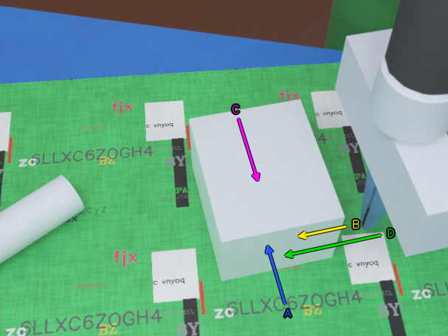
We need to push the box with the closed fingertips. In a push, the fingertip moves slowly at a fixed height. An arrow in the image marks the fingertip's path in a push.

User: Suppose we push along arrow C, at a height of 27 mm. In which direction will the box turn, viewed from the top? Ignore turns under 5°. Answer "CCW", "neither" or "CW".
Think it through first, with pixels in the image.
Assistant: The push goes from [238, 119] to [257, 179].
In the image, it goes mostly down.
The center of mass is at [261, 189].
The push's line passes through the center of mass.
Pushing down, through the center of mass, slides it with almost no turn.
Answer: neither
